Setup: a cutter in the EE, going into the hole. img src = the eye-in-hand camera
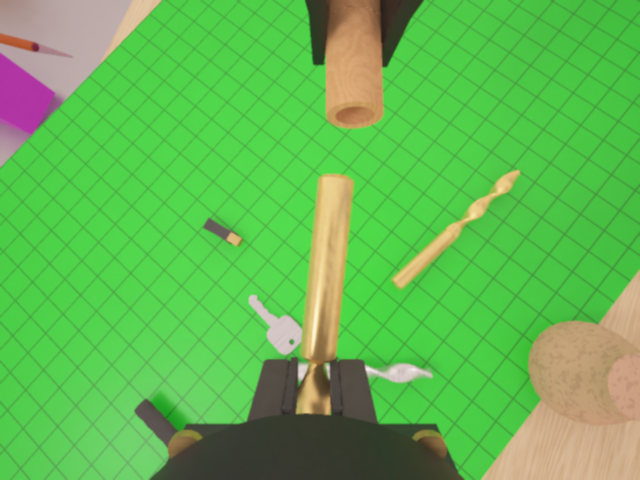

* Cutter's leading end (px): (336, 176)
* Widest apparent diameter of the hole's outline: 38 px
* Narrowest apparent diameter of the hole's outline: 18 px
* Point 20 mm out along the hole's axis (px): (355, 177)
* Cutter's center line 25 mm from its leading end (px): (327, 262)
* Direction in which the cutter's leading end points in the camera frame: [0.10, -0.99, 0.00]
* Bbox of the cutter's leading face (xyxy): [322, 173, 351, 179]
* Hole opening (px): (354, 115)
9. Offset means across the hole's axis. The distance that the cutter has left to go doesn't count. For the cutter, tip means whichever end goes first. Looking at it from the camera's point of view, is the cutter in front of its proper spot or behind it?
front
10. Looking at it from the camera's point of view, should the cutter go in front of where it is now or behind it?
behind
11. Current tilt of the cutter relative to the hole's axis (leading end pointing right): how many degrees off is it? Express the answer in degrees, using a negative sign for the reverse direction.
7
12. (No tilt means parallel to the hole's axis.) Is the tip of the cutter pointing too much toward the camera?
Yes
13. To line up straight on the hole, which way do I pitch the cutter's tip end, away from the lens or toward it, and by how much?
Away from the lens, 8°
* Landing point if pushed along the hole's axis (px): (335, 109)
